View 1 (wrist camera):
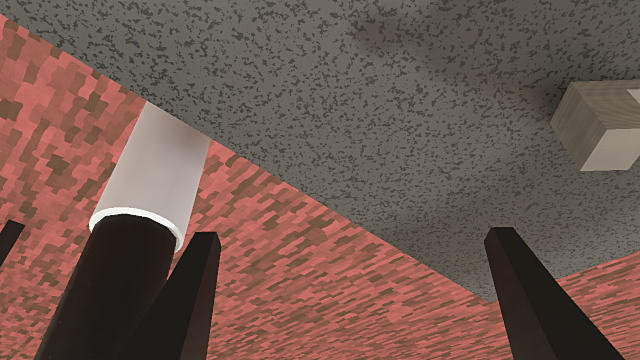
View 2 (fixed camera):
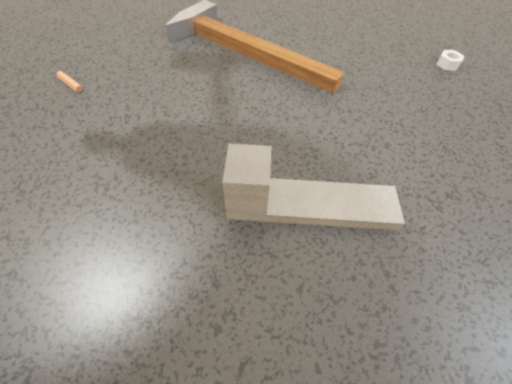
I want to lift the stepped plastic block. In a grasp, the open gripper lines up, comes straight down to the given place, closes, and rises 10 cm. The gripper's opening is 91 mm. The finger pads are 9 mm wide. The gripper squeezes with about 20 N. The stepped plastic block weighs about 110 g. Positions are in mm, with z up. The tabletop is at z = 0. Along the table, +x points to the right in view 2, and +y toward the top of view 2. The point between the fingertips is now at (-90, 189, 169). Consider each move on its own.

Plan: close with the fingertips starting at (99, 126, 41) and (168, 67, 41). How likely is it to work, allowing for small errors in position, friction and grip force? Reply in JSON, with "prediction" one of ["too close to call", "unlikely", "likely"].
{"prediction": "unlikely"}

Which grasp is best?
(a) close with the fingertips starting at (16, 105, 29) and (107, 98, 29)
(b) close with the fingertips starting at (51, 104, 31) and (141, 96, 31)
(b)

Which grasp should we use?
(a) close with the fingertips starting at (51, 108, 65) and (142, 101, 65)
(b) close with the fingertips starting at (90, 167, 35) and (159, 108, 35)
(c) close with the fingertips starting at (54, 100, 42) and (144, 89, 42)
(c)

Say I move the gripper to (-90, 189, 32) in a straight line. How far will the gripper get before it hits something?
All the way

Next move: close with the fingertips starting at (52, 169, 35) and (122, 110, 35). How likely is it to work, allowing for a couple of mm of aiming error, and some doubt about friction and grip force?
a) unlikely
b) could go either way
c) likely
a

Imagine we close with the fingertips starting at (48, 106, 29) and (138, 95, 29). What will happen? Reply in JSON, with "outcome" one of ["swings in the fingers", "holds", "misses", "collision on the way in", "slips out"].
{"outcome": "holds"}
